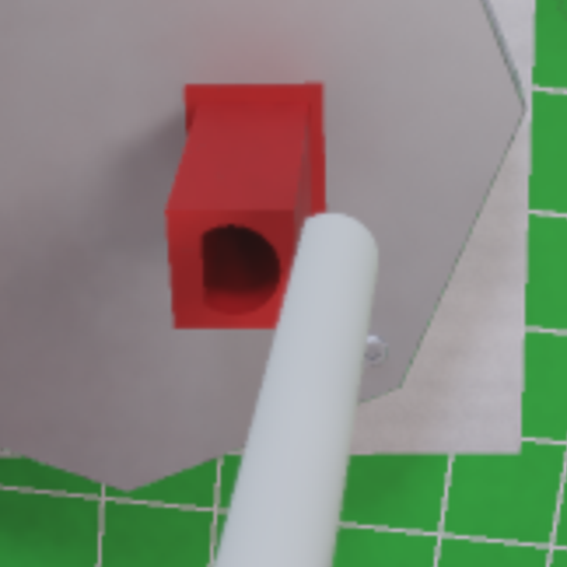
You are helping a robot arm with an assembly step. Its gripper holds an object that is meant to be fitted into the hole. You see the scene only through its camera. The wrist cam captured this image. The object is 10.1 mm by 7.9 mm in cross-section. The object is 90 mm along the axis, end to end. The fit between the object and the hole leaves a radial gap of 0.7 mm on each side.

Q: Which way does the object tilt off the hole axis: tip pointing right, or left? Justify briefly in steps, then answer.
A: Tip at (331, 257)
50 mm back along its center line: (283, 480)
If it were straight, that would be at (315, 479)
The difference has a component of 30.9 px left
At about 11.99 px/mm, that's 30.9 / 11.99 = 2.6 mm
Its rear end leans asin(2.6 / 50) = 3° that way, so its tip points right
Answer: Right

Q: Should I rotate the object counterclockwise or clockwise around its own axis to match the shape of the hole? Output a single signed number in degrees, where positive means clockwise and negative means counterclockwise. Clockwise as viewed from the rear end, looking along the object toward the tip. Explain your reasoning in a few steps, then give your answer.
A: Across its tip, its midline runs from (295, 256) to (368, 259)
Matched to the hole, that would run from (295, 257) to (368, 258)
So it's rolled about 2° clockwise
Answer: -2

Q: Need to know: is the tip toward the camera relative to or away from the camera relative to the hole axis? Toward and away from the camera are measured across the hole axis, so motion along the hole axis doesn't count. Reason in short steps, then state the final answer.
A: Tip at (331, 257), hole at (232, 270)
Gap along the axis ≈ 18.8 mm
Pushed straight in, it lands at (336, 198)
Its miss has a component of 86.8 px toward the camera
Scale that way ≈ 7.98 px/mm
Offset = 86.8 / 7.98 = 10.9 mm
Answer: Toward

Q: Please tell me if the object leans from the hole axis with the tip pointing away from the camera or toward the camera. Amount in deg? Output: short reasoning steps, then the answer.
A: Tip at (331, 257)
50 mm back along its center line: (283, 480)
If it were straight, that would be at (315, 479)
The difference has a component of 5.1 px away from the camera
At about 10.52 px/mm, that's 5.1 / 10.52 = 0.5 mm
Its rear end leans asin(0.5 / 50) = 1° that way, so its tip points toward the camera
Answer: Toward, 1°

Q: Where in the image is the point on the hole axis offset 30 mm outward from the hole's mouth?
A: (211, 378)

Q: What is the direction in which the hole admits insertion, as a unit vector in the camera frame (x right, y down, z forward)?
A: [0.01, -0.49, 0.87]
